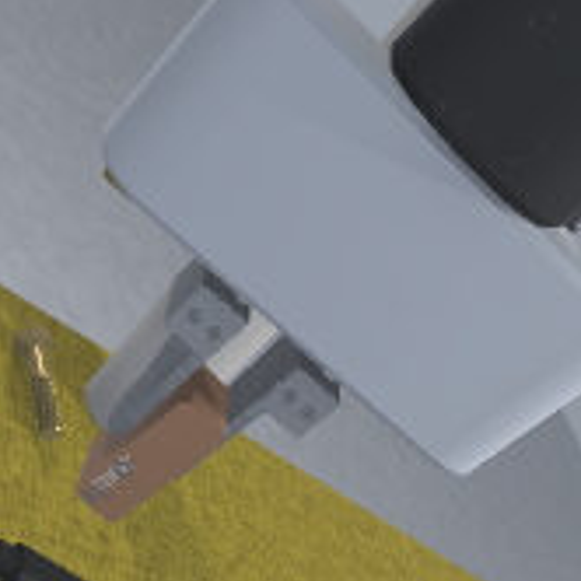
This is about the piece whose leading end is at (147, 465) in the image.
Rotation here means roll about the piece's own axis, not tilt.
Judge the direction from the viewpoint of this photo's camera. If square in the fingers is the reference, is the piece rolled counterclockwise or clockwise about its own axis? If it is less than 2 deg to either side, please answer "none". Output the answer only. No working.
Clockwise
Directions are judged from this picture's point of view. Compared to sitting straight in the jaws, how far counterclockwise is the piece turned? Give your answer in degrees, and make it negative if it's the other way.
-4
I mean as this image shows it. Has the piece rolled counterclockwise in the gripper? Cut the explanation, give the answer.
No
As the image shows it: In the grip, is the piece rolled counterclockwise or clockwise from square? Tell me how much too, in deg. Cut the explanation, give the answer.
4 deg clockwise
